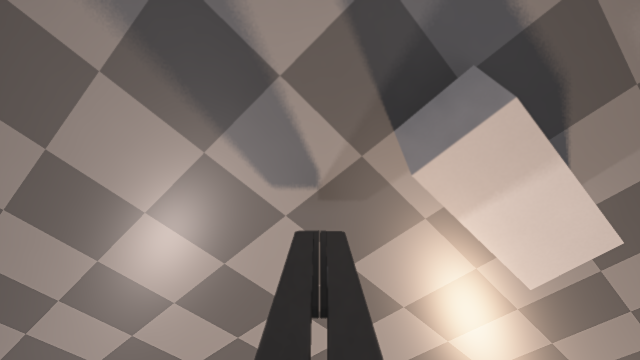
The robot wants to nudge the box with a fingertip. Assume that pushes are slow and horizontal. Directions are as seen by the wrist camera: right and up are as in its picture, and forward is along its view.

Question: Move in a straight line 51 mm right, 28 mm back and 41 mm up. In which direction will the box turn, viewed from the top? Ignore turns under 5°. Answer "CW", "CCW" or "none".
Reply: CW

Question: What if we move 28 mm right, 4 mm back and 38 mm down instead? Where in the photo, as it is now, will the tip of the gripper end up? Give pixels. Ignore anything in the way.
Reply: (405, 350)

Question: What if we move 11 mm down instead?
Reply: (319, 266)

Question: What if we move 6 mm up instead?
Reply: (319, 218)

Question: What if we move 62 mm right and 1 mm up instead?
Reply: (500, 232)
